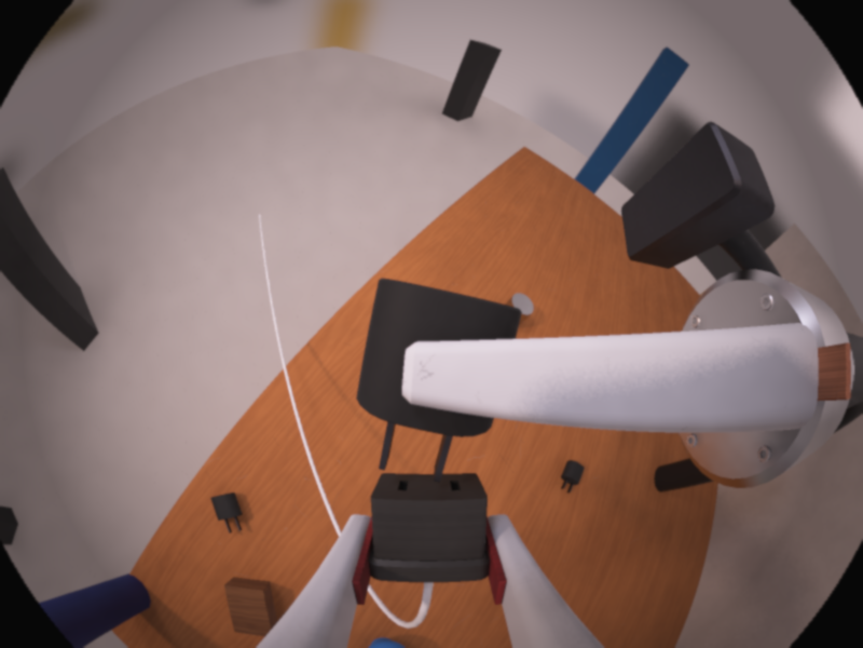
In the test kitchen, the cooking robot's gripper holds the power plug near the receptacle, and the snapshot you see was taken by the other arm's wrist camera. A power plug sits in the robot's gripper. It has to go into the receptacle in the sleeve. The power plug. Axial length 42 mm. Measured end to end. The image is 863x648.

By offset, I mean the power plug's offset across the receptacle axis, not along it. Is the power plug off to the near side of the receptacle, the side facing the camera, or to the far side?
near
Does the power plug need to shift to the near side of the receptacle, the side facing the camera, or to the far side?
far
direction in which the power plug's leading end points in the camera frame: [-0.22, 0.97, 0.09]
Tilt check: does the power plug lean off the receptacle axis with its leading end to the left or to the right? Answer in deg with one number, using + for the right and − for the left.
-12
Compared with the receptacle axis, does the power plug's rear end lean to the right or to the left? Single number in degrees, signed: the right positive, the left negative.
12
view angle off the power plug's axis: 57°
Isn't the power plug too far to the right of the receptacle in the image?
No
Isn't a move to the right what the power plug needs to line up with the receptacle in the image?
Yes
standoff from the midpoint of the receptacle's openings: 4.9 mm
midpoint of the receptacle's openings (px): (429,485)
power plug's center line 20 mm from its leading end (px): (428,393)
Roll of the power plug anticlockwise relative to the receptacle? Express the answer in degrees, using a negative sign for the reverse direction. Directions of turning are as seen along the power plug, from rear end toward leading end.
-1
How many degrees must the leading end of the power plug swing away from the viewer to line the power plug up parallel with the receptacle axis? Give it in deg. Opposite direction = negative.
-15
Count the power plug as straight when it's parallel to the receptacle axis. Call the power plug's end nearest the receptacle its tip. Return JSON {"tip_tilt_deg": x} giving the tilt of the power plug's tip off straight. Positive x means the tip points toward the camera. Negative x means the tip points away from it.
{"tip_tilt_deg": -15}
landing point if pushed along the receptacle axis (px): (410,488)
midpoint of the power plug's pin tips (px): (410,469)
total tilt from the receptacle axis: 19°
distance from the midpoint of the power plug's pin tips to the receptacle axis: 4.9 mm
